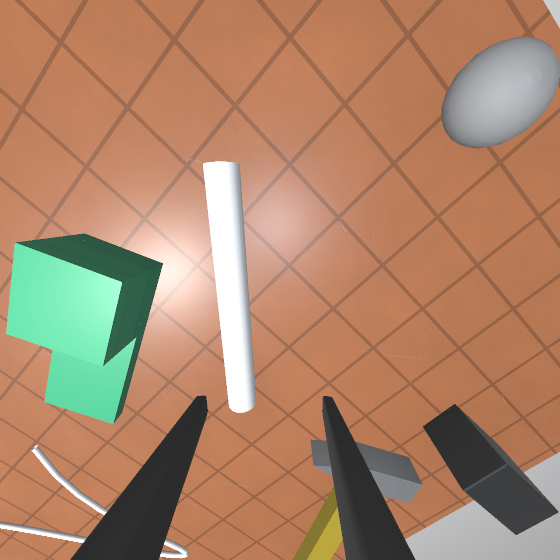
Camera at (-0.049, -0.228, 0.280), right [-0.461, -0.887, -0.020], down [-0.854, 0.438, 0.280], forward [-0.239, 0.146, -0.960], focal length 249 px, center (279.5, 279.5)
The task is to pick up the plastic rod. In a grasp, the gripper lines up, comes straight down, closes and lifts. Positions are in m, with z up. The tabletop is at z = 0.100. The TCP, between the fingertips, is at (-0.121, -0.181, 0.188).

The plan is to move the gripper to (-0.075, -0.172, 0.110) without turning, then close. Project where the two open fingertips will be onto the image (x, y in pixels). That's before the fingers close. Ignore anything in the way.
(195, 277) and (268, 277)

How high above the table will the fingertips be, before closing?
0.010 m

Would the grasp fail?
No.

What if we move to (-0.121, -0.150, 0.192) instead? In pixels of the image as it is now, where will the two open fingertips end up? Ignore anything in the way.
(147, 435) and (261, 436)

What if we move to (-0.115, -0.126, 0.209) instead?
(68, 483) and (197, 484)

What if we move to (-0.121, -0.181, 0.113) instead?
(237, 327) and (307, 326)

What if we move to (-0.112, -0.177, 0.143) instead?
(216, 340) and (300, 340)
